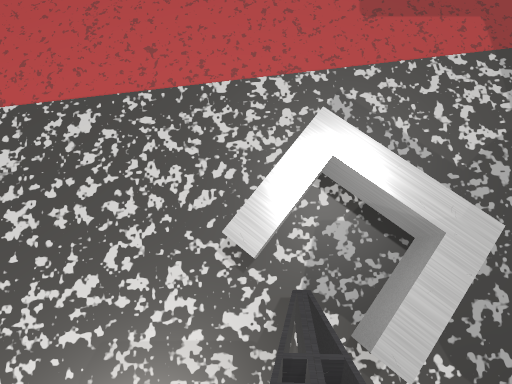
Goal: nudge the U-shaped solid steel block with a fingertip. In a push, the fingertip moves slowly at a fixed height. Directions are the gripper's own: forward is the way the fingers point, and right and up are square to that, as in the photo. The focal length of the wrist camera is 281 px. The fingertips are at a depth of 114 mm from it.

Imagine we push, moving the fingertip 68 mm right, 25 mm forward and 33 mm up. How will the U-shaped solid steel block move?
It slides, and turns counterclockwise by about 40° (seen from above).

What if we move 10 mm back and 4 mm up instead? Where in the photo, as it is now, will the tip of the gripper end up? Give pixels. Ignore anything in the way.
[303, 317]

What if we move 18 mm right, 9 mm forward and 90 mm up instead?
[371, 60]

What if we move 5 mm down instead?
[299, 314]
